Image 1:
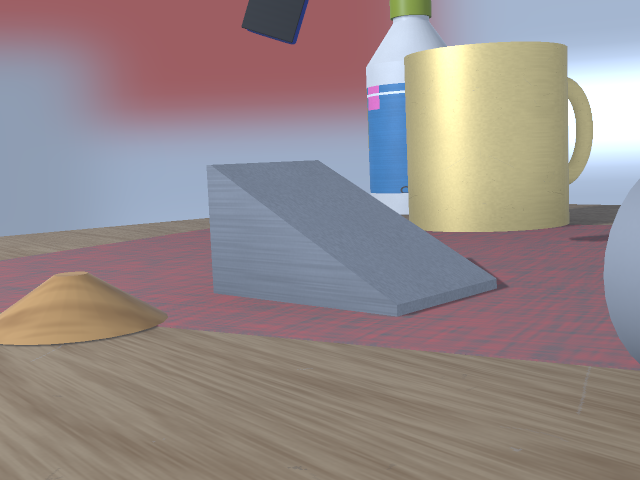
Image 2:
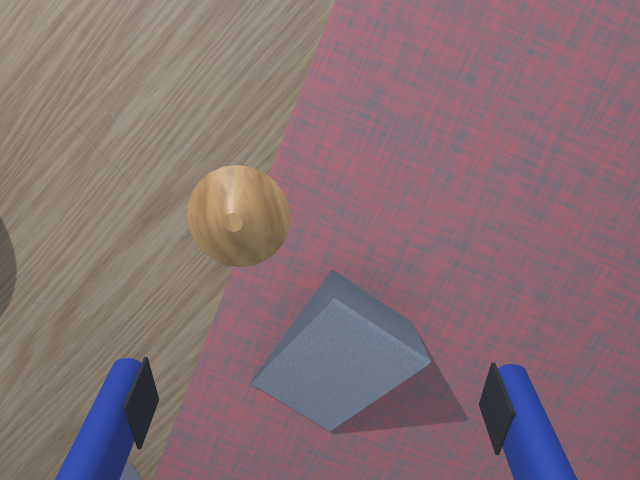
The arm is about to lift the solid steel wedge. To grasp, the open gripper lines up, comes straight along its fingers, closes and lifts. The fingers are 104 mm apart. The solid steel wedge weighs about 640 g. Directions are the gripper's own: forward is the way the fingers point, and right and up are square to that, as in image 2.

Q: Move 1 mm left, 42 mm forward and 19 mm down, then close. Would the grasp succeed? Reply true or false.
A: false
